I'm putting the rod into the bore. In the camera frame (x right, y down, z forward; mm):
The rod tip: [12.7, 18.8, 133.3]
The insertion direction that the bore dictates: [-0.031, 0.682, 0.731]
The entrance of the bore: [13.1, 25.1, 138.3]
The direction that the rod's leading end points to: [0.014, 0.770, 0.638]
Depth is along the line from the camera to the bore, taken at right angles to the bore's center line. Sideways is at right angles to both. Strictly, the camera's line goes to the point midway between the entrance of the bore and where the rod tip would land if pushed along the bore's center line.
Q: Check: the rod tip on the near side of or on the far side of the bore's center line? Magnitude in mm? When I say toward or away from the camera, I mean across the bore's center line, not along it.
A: far side, 1.0 mm
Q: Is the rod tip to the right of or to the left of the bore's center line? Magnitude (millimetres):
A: left, 0.8 mm
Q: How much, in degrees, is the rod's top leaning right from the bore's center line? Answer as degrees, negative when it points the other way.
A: -4.0
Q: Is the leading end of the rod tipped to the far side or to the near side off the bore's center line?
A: near side
